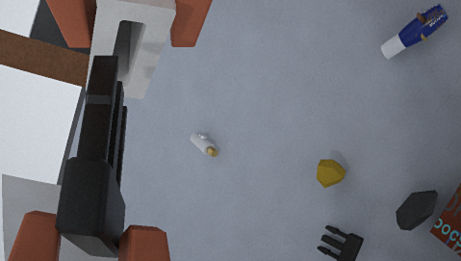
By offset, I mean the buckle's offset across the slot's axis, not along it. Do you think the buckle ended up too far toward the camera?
No
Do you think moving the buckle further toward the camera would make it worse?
No
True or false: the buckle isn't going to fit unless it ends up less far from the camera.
True
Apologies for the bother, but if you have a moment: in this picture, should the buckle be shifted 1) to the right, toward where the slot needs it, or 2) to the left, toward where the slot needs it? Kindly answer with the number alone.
1
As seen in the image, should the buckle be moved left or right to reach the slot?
Right
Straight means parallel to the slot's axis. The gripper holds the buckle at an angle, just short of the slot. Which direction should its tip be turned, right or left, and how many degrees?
Left, 3 degrees
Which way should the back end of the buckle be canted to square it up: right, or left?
It should be canted right.
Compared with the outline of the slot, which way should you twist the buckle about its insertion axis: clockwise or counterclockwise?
Twist it clockwise.
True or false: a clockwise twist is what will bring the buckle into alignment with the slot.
True
